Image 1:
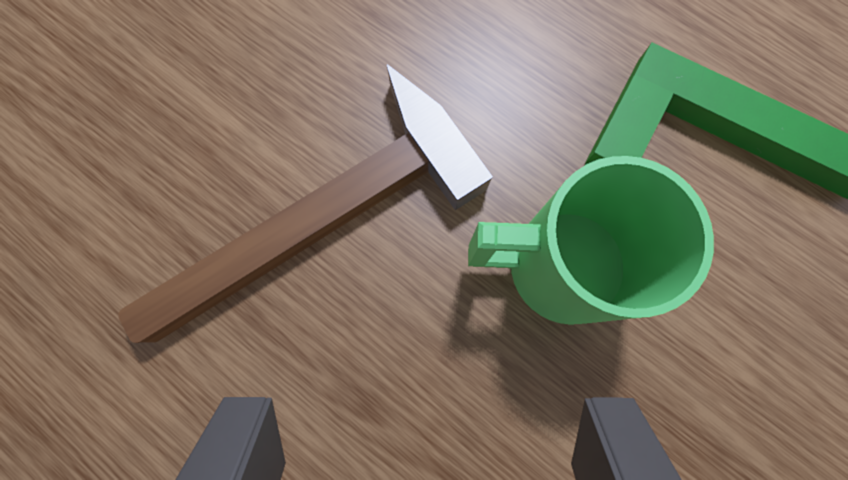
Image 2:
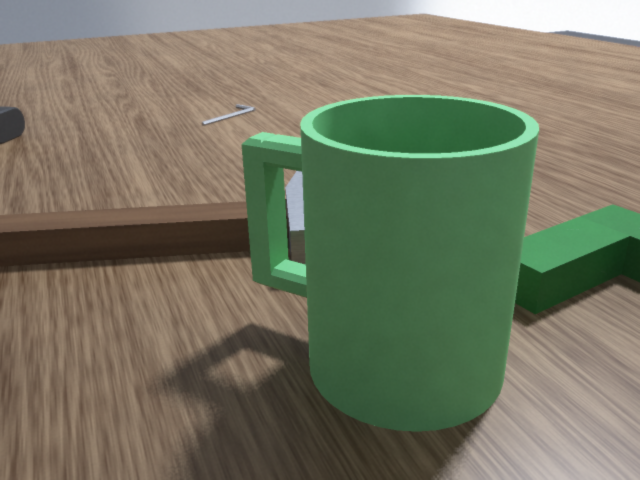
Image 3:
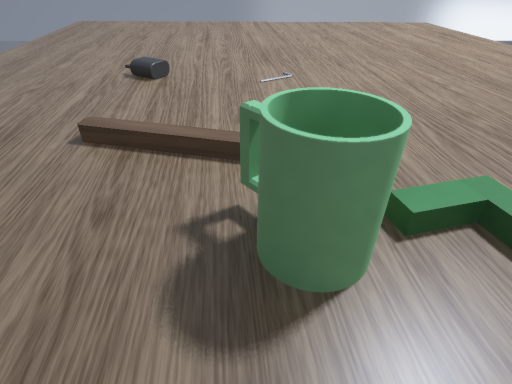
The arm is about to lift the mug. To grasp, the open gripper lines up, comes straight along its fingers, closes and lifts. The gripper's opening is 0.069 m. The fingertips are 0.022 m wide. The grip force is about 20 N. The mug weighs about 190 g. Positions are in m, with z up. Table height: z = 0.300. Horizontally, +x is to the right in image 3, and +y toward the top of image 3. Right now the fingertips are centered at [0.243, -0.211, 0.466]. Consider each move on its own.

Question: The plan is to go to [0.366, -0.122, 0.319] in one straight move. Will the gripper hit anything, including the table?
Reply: Yes.

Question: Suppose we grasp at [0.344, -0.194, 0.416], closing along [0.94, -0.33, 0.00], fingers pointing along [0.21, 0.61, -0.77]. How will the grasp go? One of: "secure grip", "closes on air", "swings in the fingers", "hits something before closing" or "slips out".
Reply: closes on air

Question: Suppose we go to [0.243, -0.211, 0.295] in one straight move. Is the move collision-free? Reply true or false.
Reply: false

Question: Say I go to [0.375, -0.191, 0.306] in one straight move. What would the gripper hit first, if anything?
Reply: The mug
